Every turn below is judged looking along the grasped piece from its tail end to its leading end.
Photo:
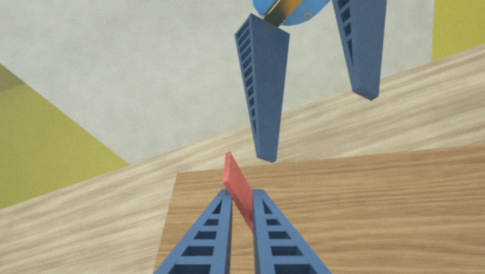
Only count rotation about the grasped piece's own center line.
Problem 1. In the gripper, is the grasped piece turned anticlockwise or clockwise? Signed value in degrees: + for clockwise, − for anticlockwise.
-27
